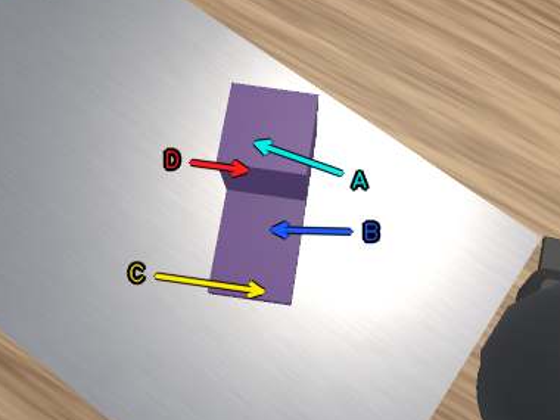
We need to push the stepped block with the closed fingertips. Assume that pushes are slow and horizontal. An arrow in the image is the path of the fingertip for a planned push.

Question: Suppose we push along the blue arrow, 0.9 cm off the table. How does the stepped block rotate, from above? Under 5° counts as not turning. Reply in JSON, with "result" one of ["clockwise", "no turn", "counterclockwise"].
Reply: {"result": "clockwise"}
